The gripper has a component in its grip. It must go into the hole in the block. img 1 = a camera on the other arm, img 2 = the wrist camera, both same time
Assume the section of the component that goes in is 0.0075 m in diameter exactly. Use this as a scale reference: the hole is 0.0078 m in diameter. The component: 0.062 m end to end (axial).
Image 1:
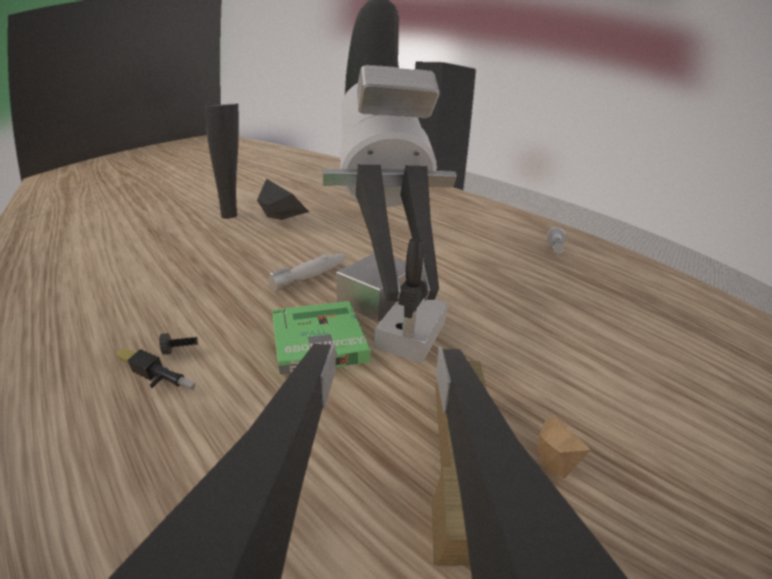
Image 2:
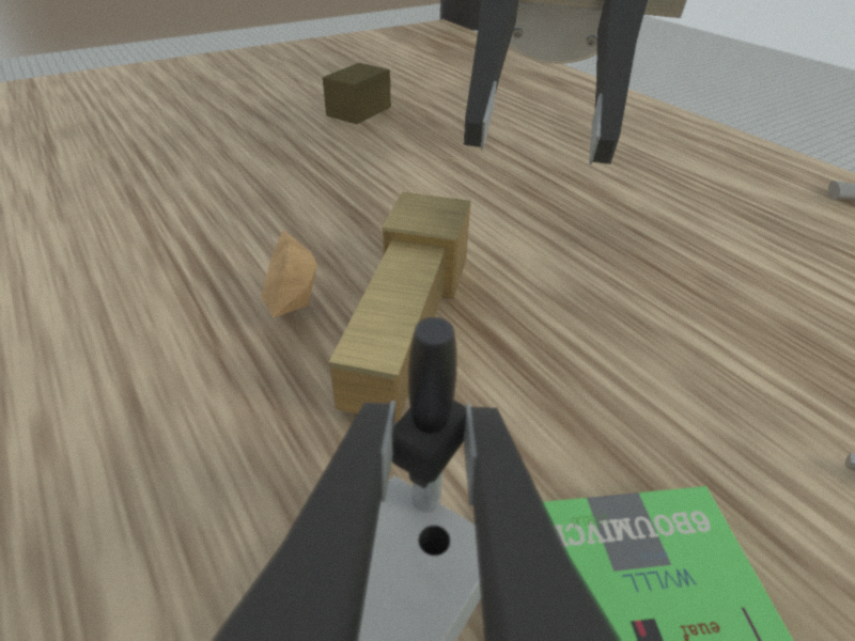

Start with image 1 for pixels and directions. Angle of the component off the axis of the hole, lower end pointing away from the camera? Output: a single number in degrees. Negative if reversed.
-2.0
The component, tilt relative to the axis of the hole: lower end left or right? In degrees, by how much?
Right, 0.8°
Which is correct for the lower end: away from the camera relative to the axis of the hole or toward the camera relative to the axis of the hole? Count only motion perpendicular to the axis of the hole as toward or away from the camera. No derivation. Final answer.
Toward
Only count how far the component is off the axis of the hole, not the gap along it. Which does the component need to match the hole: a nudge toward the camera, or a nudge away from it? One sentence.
It needs a nudge away from the camera.
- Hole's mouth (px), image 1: (401, 326)
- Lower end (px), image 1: (408, 334)
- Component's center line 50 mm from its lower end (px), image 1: (414, 260)
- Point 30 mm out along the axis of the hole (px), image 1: (405, 285)
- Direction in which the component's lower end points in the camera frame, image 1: [-0.04, 0.89, 0.46]
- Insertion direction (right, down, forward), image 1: [-0.05, 0.87, 0.49]
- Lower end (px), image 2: (426, 499)
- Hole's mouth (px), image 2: (434, 540)
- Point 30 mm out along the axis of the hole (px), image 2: (438, 471)
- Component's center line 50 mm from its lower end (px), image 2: (432, 373)
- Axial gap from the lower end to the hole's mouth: 1.0 mm
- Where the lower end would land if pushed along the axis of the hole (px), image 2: (426, 501)
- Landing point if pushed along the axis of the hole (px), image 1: (408, 335)
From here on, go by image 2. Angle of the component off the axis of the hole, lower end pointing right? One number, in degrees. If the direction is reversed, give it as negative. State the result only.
-0.3
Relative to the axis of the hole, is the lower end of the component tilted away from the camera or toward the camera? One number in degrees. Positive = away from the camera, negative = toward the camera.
2.2
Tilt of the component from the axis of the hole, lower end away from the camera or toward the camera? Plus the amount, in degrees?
Away, 2.2°
